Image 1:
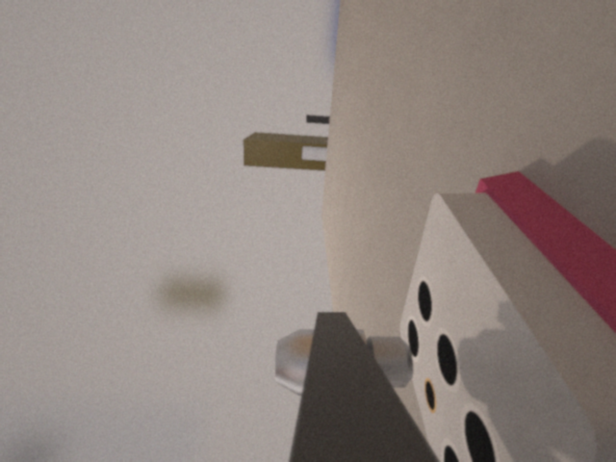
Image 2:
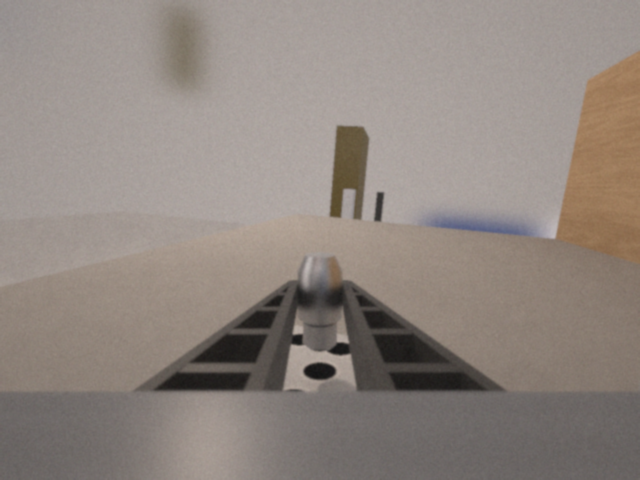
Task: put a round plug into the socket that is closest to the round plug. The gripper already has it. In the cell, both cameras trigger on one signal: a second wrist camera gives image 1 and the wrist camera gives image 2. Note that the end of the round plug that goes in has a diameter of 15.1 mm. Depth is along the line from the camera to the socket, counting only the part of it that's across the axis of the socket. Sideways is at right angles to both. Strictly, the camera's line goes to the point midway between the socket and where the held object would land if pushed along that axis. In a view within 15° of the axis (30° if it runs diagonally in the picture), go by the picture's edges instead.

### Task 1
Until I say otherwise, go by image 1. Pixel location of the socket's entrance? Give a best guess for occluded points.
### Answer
(446, 358)
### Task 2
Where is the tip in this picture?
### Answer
(408, 361)
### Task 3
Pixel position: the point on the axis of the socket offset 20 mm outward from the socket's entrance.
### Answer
(383, 358)
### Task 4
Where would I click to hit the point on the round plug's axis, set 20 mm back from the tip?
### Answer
(344, 361)
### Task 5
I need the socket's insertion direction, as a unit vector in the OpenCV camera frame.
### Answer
[1.00, -0.01, -0.02]
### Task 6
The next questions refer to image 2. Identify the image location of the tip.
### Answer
(319, 346)
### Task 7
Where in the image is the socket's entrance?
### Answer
(319, 370)
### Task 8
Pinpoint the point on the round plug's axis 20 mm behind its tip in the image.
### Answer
(319, 302)
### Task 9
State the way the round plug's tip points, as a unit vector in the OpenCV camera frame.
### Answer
[0.00, 0.99, 0.14]
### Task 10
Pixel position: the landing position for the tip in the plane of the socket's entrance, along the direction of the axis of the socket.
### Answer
(319, 372)
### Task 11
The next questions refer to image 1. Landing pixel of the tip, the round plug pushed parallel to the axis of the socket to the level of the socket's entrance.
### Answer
(448, 361)
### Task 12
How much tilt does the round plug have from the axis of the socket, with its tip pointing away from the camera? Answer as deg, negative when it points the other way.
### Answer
0
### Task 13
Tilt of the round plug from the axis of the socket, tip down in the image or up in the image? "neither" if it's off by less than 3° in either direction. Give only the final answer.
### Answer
neither
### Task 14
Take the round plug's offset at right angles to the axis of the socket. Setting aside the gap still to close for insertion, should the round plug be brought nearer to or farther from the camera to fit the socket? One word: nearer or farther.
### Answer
farther
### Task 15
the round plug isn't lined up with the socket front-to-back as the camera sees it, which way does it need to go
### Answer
back, away from the camera
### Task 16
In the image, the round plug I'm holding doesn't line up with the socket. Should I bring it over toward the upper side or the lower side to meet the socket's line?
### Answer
upper
